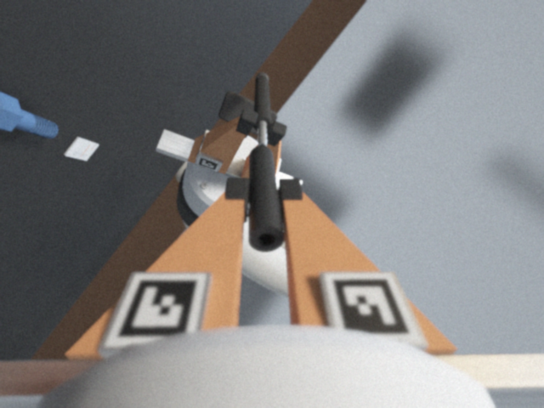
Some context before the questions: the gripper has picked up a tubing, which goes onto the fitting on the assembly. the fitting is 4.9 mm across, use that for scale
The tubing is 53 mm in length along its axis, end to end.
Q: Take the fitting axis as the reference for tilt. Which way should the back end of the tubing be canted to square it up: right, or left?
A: It should be canted left.
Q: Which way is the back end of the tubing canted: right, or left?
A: It's canted right.
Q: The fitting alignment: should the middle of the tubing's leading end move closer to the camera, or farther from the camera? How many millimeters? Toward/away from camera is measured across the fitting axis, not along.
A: Farther, 0.6 mm
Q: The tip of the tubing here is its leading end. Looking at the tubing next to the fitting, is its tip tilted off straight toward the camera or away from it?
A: Its tip is tilted off away from the camera.
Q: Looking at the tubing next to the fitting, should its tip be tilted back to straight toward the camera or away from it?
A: Its tip should be tilted back toward the camera.
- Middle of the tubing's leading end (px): (261, 156)
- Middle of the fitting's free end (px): (262, 146)
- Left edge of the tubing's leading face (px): (249, 156)
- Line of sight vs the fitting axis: 27 degrees
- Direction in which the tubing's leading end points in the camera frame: [-0.06, -0.60, 0.80]
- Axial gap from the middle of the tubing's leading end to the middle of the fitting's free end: 10.5 mm
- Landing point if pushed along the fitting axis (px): (261, 145)
